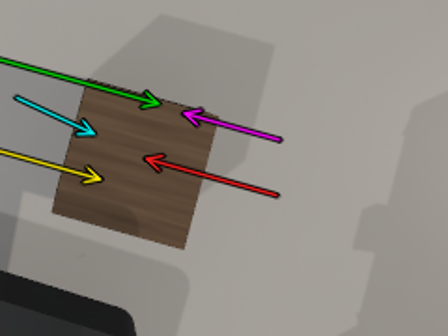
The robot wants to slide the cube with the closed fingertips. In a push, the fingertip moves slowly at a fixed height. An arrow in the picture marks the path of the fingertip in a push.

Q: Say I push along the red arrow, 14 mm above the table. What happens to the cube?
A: It slides along with almost no turn.
